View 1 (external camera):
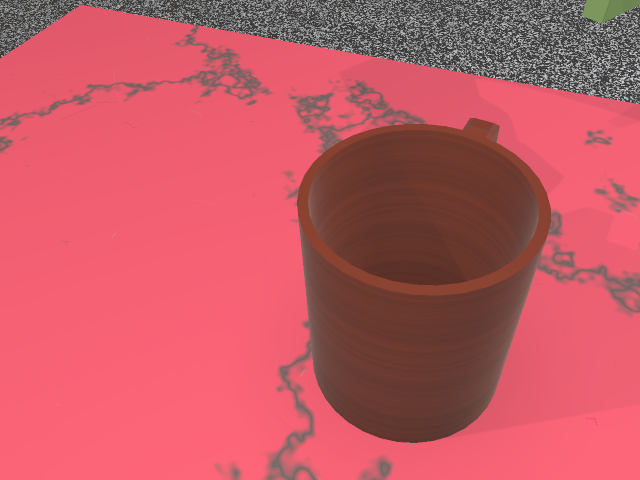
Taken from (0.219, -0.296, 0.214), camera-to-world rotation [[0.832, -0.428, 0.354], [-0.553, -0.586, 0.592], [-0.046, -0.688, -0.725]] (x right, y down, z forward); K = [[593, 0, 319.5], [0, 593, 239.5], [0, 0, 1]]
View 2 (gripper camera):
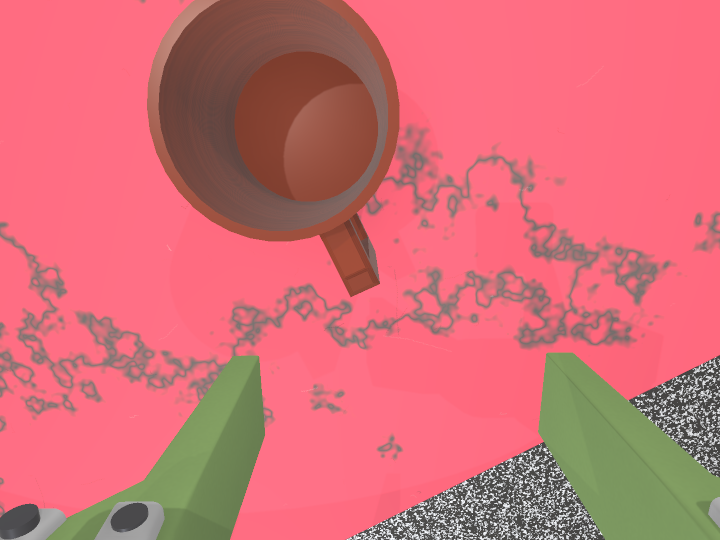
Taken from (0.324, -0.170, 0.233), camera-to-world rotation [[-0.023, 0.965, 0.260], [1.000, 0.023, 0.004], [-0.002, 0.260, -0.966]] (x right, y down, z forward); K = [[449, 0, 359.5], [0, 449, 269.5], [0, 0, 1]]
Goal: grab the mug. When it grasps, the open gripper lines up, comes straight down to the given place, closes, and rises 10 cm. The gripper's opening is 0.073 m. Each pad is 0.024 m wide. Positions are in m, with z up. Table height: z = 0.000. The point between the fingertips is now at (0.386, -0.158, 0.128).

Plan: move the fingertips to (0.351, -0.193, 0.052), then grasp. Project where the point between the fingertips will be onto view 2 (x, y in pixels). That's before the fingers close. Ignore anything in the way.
(302, 216)

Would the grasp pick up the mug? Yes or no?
Yes

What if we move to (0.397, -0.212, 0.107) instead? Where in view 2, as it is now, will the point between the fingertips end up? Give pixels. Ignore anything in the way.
(221, 388)

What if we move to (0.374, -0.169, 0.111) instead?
(361, 328)

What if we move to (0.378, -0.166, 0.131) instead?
(371, 374)

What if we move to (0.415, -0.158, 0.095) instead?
(389, 420)
